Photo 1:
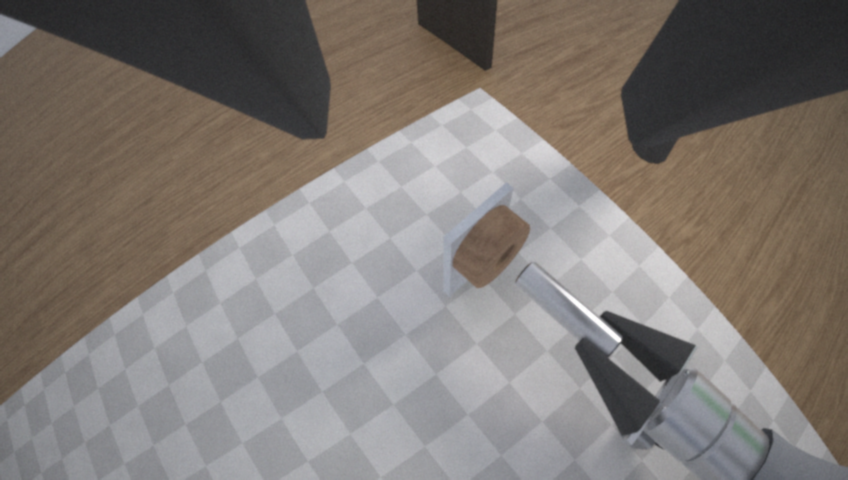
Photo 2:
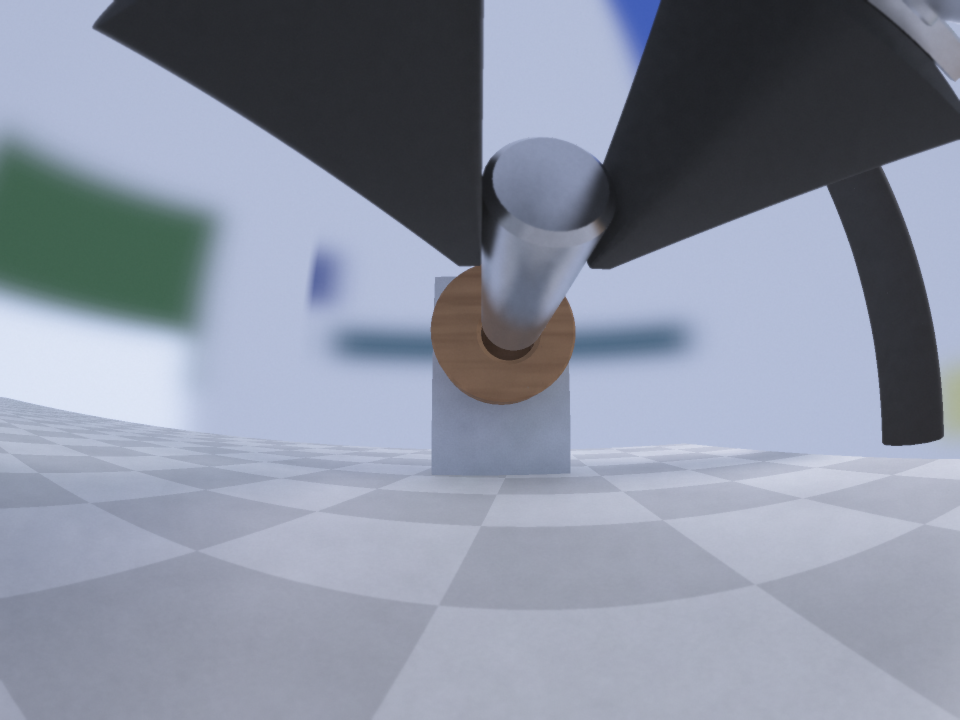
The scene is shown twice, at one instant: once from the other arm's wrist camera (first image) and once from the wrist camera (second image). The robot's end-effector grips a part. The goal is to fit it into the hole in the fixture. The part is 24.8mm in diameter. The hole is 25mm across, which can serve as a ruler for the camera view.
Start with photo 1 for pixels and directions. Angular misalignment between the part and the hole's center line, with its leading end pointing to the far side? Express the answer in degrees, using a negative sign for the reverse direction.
0

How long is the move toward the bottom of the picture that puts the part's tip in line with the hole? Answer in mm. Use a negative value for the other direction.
0.1

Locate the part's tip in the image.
(523, 272)

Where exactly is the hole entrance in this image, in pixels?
(505, 257)

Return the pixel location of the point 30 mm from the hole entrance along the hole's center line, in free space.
(534, 281)

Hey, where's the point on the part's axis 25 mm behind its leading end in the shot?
(547, 292)

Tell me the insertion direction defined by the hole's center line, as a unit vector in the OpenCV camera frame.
[-0.69, -0.62, 0.38]

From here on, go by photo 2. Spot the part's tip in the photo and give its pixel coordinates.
(512, 321)

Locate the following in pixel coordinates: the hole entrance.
(508, 332)

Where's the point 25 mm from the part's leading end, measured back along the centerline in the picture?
(518, 301)

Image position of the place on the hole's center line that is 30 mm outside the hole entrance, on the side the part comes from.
(514, 313)

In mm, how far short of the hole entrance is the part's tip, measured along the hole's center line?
19.0 mm

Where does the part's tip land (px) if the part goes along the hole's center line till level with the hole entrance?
(509, 332)

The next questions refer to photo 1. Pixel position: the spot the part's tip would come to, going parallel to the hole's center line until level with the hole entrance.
(506, 257)
